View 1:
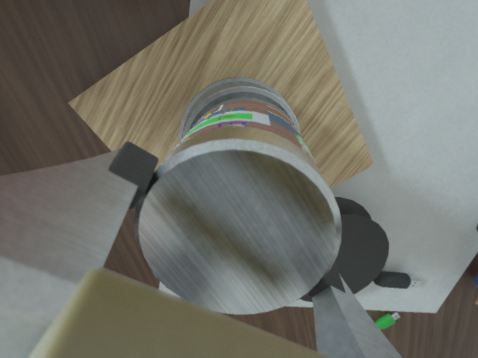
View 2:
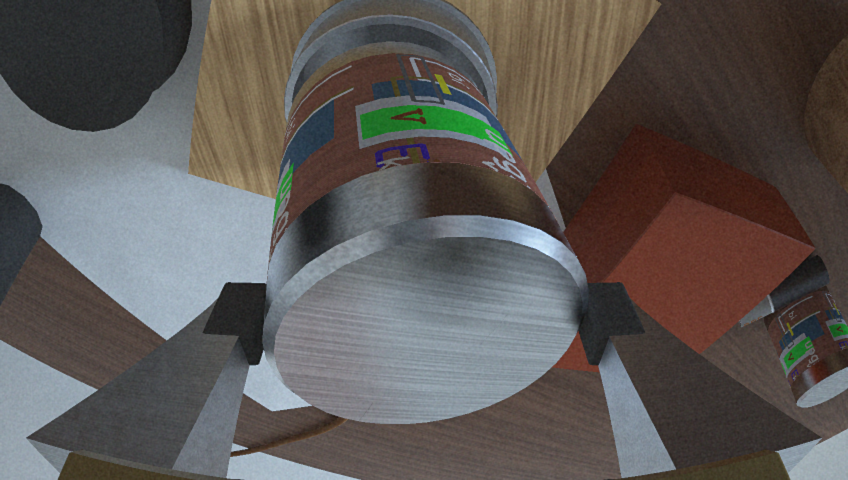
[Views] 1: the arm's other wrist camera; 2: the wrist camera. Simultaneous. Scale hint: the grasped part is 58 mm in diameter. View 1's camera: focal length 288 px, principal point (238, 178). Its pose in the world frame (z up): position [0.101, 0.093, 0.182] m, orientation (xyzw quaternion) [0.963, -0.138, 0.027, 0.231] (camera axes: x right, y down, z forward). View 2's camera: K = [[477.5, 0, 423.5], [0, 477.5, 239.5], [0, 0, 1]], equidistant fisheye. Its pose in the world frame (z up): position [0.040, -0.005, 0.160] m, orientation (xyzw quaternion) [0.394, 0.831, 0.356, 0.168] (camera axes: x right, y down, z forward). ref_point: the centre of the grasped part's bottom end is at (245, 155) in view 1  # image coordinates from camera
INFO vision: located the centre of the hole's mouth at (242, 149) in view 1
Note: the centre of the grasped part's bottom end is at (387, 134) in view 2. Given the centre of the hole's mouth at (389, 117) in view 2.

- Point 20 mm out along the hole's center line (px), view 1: (247, 163)
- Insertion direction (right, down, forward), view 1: [-0.11, -0.44, 0.89]
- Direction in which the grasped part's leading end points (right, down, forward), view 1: [0.05, -0.40, 0.91]
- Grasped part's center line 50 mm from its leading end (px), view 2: (412, 255)
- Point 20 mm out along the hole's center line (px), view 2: (385, 155)
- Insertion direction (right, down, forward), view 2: [0.00, -0.72, 0.69]
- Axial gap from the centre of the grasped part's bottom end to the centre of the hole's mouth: 0.95 cm
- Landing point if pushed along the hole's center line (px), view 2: (389, 117)
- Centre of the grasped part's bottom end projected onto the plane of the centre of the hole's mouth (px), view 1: (242, 148)
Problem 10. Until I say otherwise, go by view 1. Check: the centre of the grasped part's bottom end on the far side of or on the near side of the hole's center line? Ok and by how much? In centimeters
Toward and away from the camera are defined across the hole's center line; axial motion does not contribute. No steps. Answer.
Near side, 0.01 cm
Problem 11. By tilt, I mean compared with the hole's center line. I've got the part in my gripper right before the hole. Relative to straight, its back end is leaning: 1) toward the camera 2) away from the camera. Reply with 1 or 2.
1
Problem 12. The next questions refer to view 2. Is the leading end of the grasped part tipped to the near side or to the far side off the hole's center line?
Far side
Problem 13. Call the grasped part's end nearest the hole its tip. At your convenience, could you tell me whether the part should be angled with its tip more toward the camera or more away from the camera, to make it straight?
Toward
